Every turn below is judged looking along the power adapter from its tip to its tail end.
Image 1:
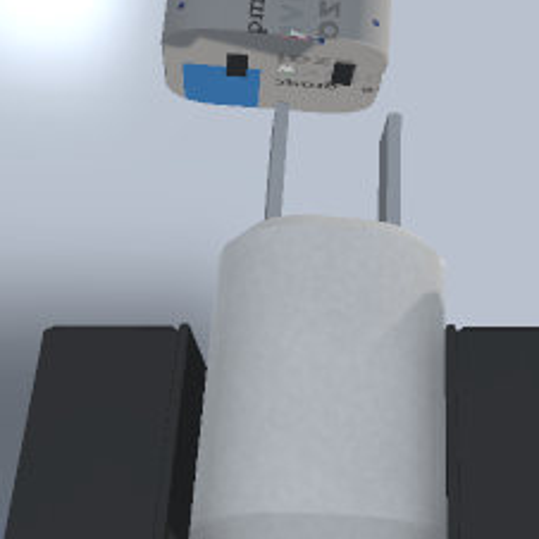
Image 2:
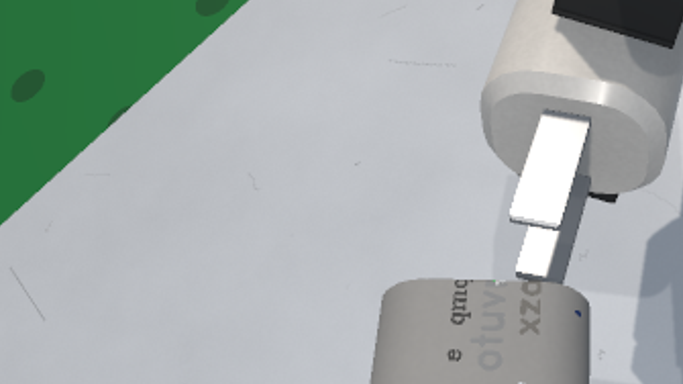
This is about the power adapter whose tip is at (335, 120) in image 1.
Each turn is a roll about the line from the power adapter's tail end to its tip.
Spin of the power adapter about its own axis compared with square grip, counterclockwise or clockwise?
counterclockwise

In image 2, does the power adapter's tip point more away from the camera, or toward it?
toward

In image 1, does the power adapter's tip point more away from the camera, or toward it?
away

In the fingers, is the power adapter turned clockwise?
no
